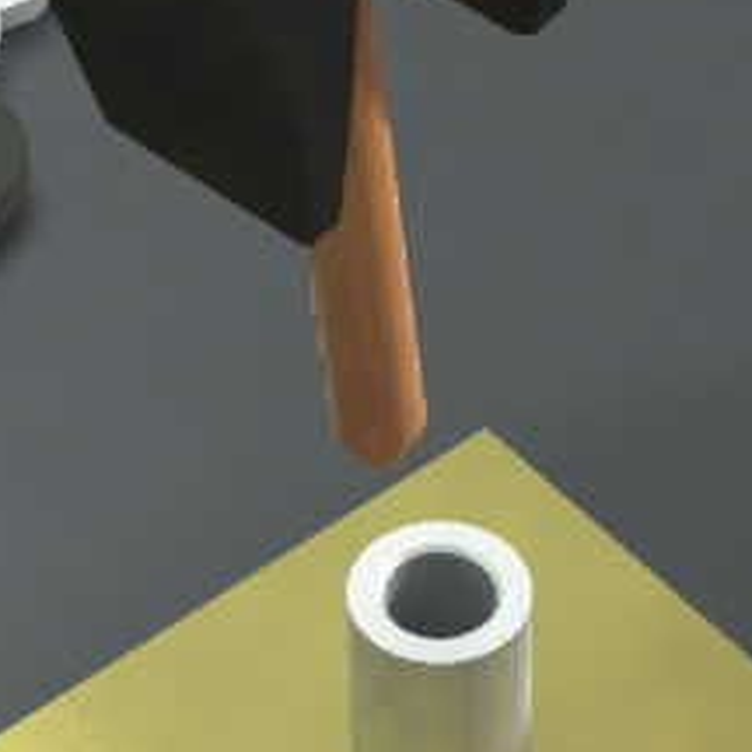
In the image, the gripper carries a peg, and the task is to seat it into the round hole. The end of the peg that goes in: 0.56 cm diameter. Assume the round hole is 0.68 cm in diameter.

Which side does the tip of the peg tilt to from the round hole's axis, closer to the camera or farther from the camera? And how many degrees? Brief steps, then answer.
Tip at x=383, y=456
20 mm back along its center line: x=351, y=226
If it were straight, that would be at x=379, y=219
The difference has a component of 5.9 px closer to the camera
At about 12.85 px/mm, that's 5.9 / 12.85 = 0.5 mm
Its tail end leans asin(0.5 / 20) = 1° that way, so its tip points farther from the camera
Answer: farther, 1°
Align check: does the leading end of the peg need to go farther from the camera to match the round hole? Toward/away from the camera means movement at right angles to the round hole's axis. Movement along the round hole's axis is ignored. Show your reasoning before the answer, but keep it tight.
Tip at x=383, y=456, round hole at x=439, y=591
Gap along the axis ≈ 9.1 mm
Pushed straight in, it lands at x=384, y=557
Its miss has a component of 35.0 px farther from the camera
Scale that way ≈ 12.73 px/mm
Offset = 35.0 / 12.73 = 2.7 mm
Answer: no
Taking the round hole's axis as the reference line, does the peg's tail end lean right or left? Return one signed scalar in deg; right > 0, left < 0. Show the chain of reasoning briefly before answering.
Tip at x=383, y=456
20 mm back along its center line: x=351, y=226
If it were straight, that would be at x=379, y=219
The difference has a component of 27.9 px left
At about 17.85 px/mm, that's 27.9 / 17.85 = 1.6 mm
Its tail end leans asin(1.6 / 20) = 5° that way, so its tip points right
Answer: -5
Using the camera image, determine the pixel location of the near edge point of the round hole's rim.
x=440, y=635
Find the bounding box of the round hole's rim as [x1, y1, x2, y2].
[382, 548, 496, 635]
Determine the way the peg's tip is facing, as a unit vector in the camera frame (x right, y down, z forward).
[0.13, 0.63, 0.76]
